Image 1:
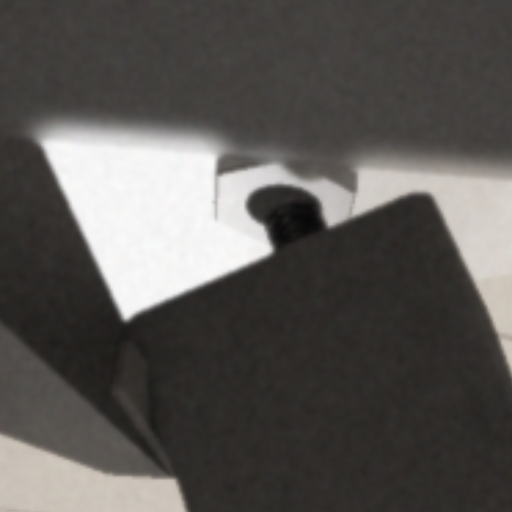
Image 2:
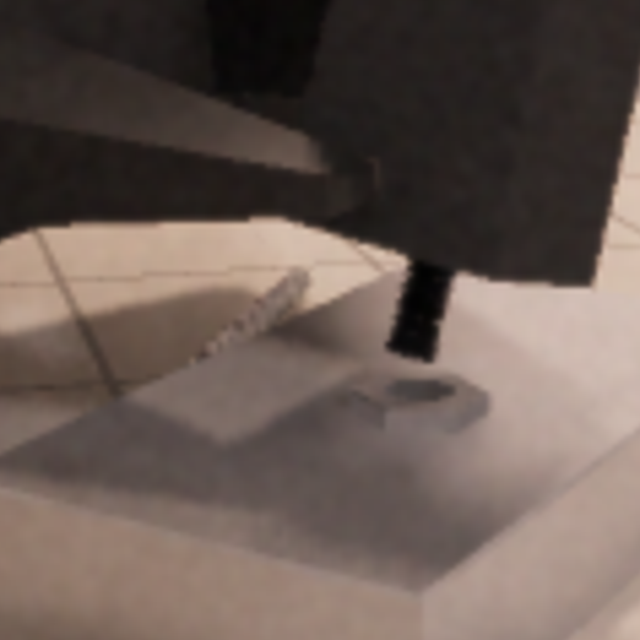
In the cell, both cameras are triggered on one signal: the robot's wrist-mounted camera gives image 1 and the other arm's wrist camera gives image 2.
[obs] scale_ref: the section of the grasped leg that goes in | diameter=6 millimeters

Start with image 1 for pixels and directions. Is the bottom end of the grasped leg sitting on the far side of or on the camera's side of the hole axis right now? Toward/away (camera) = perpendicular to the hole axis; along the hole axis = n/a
Camera's side
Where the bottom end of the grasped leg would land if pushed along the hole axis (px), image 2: [409, 381]
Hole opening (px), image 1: [284, 208]
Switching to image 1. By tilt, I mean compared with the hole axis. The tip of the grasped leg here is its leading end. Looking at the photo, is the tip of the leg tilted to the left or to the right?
To the left.
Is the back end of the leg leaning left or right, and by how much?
Right, 16.3°
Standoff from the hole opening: 3.0 mm
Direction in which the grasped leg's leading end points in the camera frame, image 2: [-0.23, 0.97, 0.05]
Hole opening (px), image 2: [419, 389]
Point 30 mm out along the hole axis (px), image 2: [424, 118]
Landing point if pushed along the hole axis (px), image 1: [292, 190]
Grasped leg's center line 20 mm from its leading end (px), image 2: [453, 178]
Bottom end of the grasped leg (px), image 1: [292, 217]
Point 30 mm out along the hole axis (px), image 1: [285, 492]
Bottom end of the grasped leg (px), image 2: [410, 355]
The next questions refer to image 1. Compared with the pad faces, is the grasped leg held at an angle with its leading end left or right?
Left
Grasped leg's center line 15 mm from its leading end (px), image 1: [340, 353]
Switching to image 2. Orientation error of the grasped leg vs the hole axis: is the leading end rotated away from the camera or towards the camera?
Towards
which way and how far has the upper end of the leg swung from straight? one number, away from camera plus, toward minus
+10.1°
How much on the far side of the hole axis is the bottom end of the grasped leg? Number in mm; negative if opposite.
2.7
